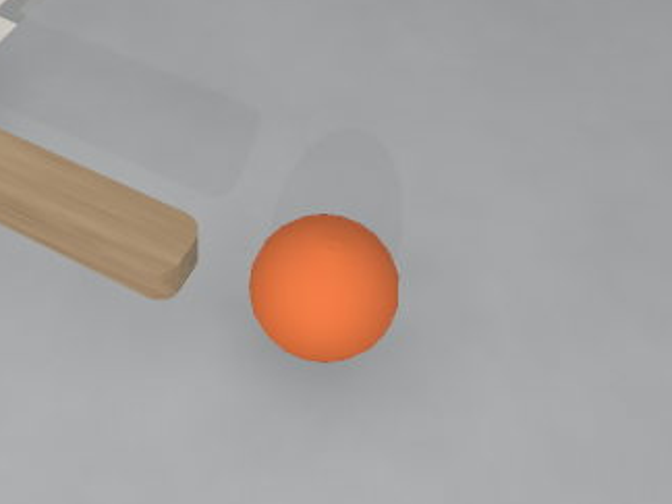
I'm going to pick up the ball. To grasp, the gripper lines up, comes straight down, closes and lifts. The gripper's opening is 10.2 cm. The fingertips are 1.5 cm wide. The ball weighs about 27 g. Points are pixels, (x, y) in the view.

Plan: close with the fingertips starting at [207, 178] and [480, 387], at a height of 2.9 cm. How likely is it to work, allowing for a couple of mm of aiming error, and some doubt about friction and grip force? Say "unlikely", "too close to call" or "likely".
too close to call
